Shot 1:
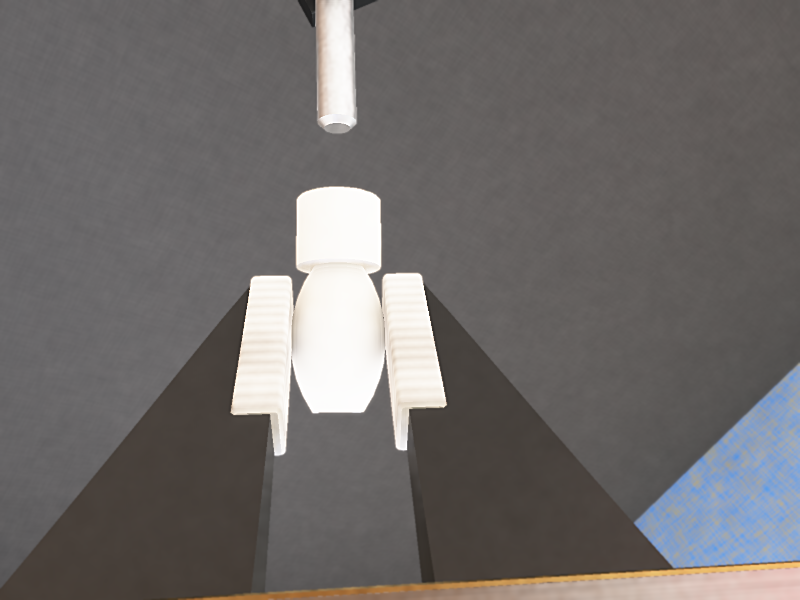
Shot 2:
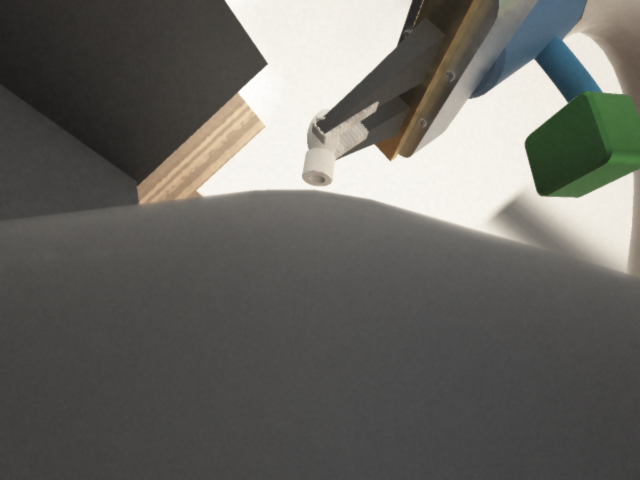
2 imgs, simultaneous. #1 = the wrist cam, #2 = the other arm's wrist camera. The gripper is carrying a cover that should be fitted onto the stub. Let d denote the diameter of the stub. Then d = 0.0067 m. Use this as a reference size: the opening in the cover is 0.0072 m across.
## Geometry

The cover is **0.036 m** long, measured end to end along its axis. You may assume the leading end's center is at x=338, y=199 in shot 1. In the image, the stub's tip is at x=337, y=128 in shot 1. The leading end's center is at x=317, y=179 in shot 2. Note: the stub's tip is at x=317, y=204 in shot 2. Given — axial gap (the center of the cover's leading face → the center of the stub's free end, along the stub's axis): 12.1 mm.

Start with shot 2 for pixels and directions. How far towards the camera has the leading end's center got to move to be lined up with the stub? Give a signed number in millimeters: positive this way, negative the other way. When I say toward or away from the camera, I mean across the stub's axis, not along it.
0
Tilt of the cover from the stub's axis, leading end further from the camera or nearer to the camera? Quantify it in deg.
nearer, 1.4°
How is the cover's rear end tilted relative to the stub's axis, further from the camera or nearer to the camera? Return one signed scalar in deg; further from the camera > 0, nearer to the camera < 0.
1.4
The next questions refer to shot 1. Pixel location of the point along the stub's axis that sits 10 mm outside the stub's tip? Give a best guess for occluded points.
x=338, y=184
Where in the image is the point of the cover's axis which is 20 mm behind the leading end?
x=338, y=316
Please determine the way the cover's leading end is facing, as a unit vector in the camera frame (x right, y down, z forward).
[-0.01, -0.99, 0.16]
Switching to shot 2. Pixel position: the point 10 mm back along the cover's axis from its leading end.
x=319, y=160
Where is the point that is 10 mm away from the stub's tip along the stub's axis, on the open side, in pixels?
x=320, y=184
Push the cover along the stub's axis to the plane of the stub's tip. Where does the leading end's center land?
x=313, y=204
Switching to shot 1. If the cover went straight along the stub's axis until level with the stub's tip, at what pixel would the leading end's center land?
x=337, y=132
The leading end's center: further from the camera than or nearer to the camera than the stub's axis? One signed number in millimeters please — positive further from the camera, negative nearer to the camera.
2
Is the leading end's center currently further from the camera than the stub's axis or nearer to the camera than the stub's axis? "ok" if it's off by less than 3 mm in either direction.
ok
